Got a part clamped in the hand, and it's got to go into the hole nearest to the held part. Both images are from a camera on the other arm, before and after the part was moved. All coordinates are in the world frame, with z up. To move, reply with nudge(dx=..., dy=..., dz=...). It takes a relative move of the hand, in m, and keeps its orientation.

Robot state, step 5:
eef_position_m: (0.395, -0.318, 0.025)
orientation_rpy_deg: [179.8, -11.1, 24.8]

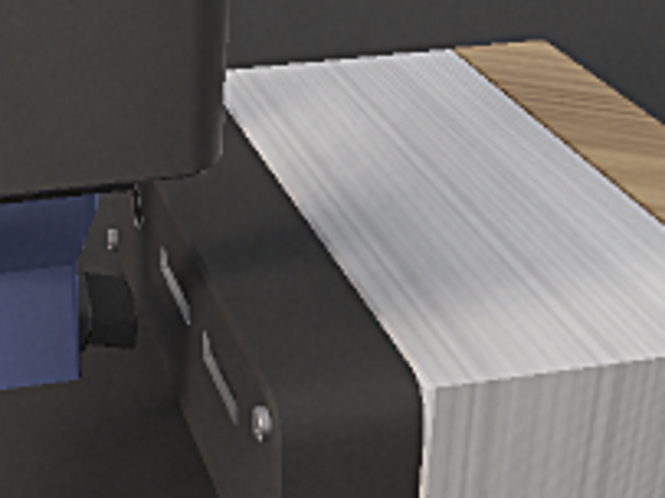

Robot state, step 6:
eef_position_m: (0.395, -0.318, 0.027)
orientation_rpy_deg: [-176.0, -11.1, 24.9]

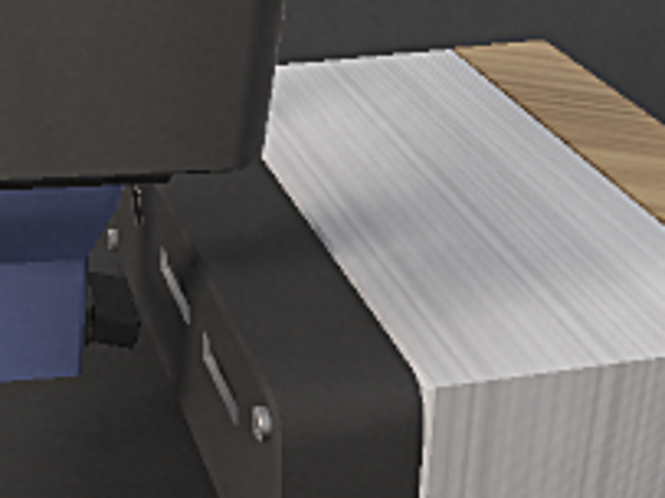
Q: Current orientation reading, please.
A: [-176.0, -11.1, 24.9]
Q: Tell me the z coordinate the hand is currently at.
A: 0.027
